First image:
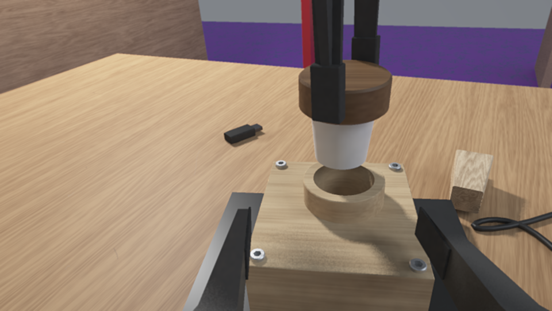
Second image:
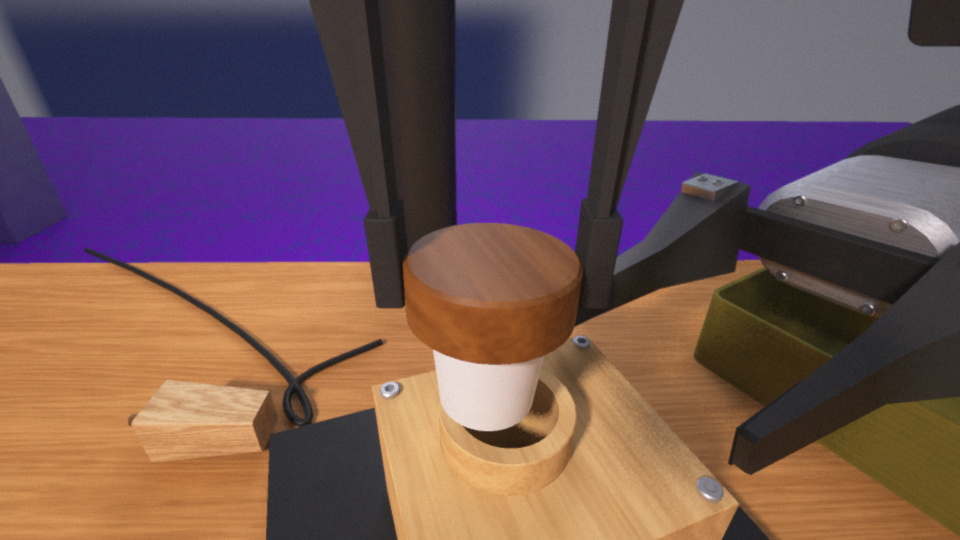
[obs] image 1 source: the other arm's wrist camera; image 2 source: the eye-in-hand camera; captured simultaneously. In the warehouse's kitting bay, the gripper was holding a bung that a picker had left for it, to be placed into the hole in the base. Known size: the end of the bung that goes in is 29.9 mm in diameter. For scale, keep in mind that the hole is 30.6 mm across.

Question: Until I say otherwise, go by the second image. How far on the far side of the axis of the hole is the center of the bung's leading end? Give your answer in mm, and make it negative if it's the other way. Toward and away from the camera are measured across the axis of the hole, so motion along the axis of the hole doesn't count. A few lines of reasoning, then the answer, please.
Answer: The second image: bottom at (486, 394), hole at (507, 405)
The first image: bottom at (340, 155), hole at (343, 177)
Let g be the gap along the axis, d the offset away from the second image's camera, and s the offset to the right in the second image
s ≈ -6.2 mm
In the second image it looks 2.4 mm out along the axis: 0.68 g + 0.73 d + 0.02 s = 2.4
In the first image it looks 11.4 mm out along the axis: 0.83 g - 0.22 d - 0.51 s = 11.4
Solving: g = 8.7 mm, d = -4.6 mm
Final answer: -4.6
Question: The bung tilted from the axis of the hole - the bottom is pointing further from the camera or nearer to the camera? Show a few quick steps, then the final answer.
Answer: Bottom at (486, 394)
30 mm back along its center line: (490, 304)
If it were straight, that would be at (488, 306)
The difference has a component of 2.3 px further from the camera
At about 2.32 px/mm, that's 2.3 / 2.32 = 1.0 mm
Its tail end leans asin(1.0 / 30) = 2° that way, so its bottom points nearer to the camera
Final answer: nearer
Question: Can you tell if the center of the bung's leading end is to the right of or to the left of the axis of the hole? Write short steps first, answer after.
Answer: Bottom at (486, 394), hole at (507, 405)
Gap along the axis ≈ 8.7 mm
Pushed straight in, it lands at (485, 416)
Its miss has a component of 21.0 px to the left
Scale that way ≈ 3.4 px/mm
Offset = 21.0 / 3.4 = 6.2 mm
Final answer: left
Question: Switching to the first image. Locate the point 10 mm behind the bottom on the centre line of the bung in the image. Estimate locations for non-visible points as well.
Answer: (341, 138)
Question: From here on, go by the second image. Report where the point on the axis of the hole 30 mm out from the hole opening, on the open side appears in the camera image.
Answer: (512, 324)
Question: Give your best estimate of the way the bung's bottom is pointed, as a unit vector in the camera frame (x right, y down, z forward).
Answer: [-0.03, 0.88, 0.48]
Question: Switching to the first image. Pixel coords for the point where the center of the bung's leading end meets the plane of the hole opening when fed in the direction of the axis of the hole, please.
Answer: (340, 169)
